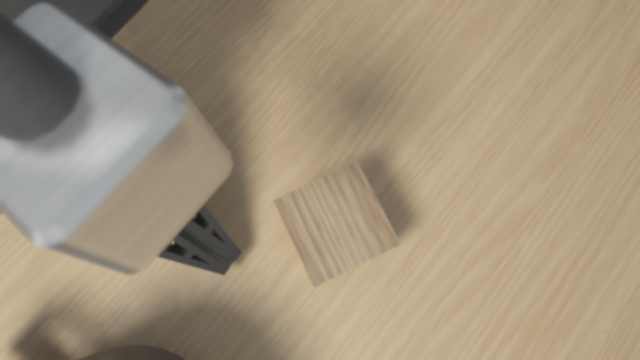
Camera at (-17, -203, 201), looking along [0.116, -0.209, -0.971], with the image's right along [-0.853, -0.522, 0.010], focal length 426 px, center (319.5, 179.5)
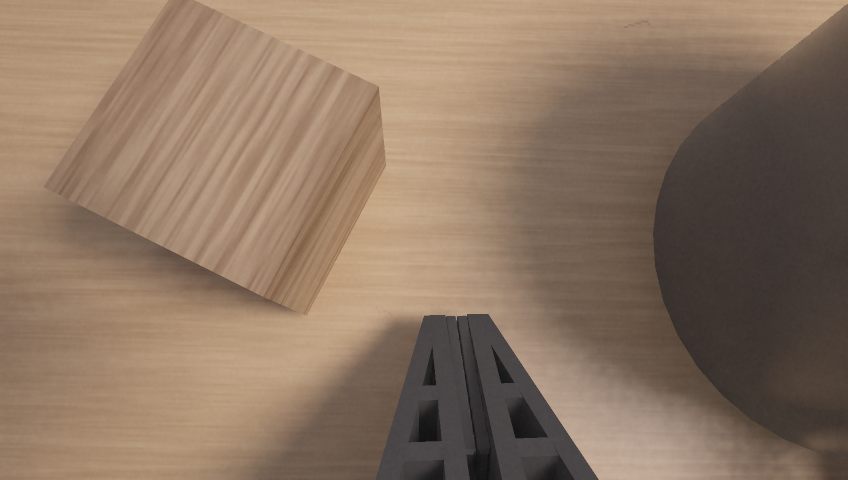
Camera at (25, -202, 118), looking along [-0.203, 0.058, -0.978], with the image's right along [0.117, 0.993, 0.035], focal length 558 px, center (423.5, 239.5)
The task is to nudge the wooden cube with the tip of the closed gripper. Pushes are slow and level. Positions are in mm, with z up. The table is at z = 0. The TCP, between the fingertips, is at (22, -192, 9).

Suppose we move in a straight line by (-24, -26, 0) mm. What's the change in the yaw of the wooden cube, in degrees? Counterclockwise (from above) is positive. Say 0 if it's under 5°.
0

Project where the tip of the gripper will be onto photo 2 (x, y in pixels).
(312, 228)

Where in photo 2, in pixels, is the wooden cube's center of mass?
(248, 174)

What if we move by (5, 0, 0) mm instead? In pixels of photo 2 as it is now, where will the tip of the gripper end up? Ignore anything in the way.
(458, 359)

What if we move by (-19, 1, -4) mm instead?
(445, 239)

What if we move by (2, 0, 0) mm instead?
(456, 343)

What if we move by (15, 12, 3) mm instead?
(531, 405)
